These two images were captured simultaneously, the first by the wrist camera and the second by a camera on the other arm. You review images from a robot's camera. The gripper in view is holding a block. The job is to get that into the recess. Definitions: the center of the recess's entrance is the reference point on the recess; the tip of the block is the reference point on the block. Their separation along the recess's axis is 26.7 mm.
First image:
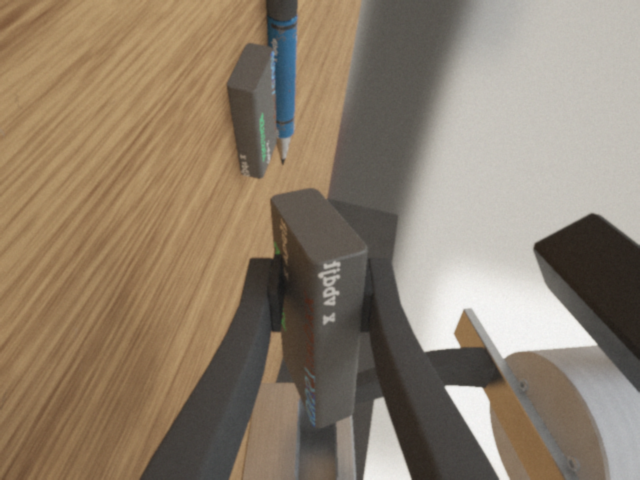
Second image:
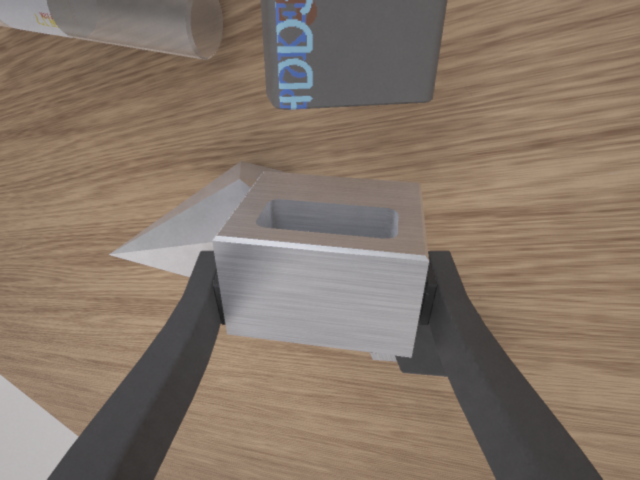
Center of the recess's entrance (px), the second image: (328, 217)
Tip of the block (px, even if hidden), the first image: (315, 381)
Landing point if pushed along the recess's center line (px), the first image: (316, 426)

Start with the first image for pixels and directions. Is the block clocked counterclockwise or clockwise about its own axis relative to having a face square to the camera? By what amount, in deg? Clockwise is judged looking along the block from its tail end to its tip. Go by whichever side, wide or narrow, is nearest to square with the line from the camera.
Counterclockwise, 22°
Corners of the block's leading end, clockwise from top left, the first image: (282, 352), (316, 341), (354, 413), (315, 430)

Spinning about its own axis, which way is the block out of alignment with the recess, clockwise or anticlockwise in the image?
It's out anticlockwise.

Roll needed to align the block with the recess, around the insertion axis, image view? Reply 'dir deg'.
cw 23

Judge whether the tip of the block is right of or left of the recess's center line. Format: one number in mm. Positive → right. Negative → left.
-0.1
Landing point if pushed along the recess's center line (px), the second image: (343, 218)

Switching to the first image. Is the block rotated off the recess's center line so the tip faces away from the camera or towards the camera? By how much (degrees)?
0°

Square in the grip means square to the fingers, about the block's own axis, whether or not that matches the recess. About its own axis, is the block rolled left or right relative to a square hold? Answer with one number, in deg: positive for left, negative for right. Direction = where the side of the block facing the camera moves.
-23
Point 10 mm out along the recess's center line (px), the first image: (316, 420)
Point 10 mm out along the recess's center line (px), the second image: (329, 177)
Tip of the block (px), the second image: (348, 98)

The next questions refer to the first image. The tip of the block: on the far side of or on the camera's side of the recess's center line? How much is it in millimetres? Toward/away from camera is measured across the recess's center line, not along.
Far side, 3.5 mm

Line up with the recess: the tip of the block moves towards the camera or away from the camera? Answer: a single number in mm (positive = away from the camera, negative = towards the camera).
-3.5
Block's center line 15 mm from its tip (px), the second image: (352, 9)
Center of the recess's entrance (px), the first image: (316, 435)
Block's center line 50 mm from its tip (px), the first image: (314, 260)
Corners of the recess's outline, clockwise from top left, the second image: (269, 198), (398, 208), (398, 239), (252, 226)
